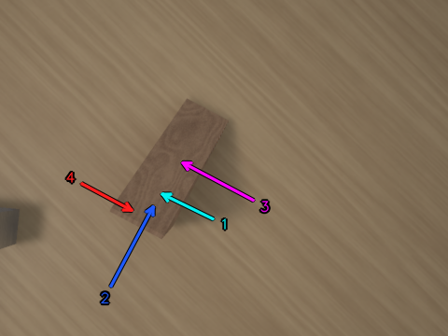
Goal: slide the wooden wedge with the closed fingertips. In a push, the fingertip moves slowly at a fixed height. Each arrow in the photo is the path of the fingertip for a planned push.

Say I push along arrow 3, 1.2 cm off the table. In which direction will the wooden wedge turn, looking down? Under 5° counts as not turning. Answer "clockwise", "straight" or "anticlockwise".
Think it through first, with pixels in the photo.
The push goes from (253, 200) to (182, 162).
In the photo, it goes mostly left.
The center of mass is at (168, 178).
The push's line passes above the center of mass.
Pushing left, above the center of mass, turns it counterclockwise.
Answer: anticlockwise
